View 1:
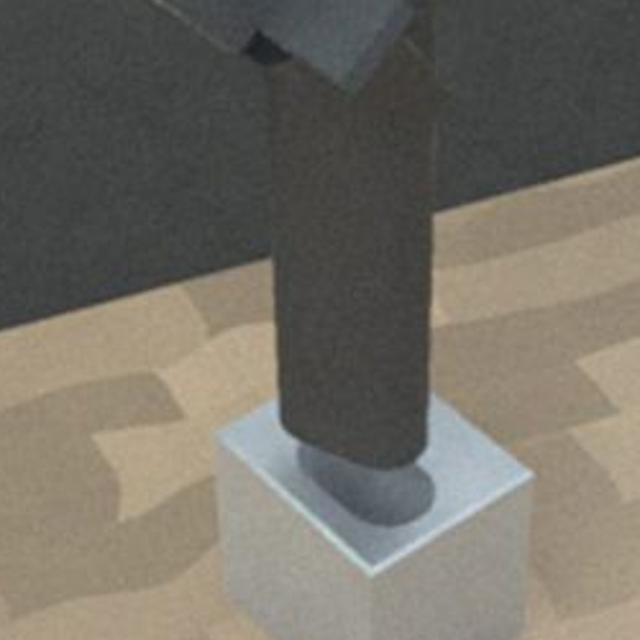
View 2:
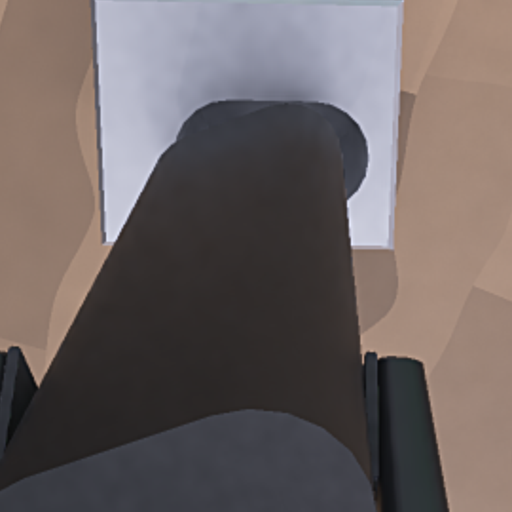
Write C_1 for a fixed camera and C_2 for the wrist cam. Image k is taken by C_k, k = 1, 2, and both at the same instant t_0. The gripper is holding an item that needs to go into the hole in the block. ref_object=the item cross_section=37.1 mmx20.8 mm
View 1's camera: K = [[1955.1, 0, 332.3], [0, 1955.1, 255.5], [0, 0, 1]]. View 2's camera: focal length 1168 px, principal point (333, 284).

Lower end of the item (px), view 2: (246, 172)
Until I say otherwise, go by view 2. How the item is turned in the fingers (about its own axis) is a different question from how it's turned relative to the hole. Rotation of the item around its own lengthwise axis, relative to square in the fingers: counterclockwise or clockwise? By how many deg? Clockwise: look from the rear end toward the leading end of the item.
21° counterclockwise
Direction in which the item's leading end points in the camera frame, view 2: [-0.02, -0.34, 0.94]
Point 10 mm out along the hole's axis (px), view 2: (269, 169)
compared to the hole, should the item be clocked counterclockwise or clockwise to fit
clockwise
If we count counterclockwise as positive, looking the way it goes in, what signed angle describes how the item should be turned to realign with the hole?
-21°
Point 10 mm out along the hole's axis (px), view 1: (365, 441)
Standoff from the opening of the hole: 12 mm
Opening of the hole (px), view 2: (271, 157)
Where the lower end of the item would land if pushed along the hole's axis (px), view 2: (250, 157)
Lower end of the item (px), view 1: (353, 426)
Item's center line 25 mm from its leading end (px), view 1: (352, 346)
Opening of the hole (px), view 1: (365, 472)
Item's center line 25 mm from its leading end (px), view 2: (239, 209)
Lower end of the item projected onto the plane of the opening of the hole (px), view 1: (353, 462)
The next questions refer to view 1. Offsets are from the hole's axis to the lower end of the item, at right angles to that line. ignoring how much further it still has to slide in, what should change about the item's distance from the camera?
make it closer
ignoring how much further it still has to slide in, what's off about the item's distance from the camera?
it's too far
